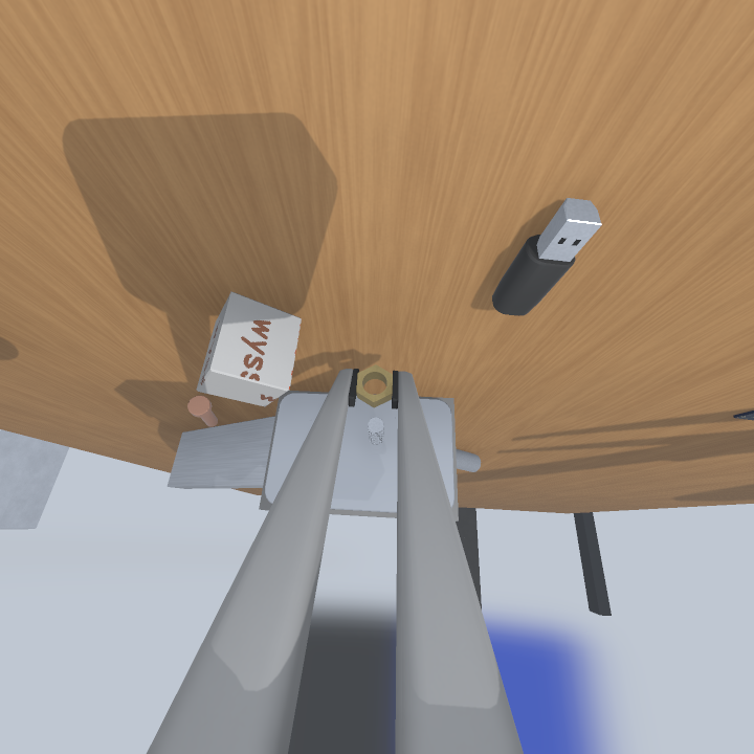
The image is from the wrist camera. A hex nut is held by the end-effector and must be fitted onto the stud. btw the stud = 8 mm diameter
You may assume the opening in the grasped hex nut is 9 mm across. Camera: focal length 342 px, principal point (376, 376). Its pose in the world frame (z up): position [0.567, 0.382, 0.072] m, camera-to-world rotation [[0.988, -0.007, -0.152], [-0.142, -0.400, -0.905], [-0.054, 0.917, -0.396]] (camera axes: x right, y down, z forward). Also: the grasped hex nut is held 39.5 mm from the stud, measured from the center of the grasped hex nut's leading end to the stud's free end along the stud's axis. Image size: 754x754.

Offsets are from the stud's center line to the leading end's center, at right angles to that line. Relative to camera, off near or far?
Far
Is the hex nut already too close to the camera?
No
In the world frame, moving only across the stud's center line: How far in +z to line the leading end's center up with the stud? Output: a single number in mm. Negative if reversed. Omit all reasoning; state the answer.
2.7
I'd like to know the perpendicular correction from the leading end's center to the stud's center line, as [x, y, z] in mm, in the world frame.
[-0.2, 0.0, 2.7]
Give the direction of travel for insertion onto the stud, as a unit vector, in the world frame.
[-0.13, -0.99, 0.00]
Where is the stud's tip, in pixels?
(375, 424)
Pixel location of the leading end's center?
(375, 389)
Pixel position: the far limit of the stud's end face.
(375, 417)
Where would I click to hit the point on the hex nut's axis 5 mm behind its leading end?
(374, 384)
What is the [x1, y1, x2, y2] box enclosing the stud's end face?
[367, 417, 383, 432]
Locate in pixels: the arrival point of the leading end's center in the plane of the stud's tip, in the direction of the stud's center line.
(376, 419)
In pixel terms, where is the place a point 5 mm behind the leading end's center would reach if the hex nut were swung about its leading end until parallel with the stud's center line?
(374, 384)
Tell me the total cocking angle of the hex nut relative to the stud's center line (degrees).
0°
